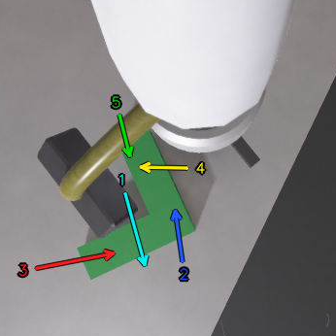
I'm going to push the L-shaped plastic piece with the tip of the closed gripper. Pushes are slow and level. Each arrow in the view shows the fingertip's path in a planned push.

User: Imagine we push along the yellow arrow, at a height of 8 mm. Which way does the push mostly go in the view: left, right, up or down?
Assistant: left

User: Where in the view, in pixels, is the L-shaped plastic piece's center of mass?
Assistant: (143, 211)

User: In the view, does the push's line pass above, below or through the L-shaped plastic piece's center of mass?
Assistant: Above it

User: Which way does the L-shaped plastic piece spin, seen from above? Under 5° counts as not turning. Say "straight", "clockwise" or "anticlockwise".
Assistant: anticlockwise
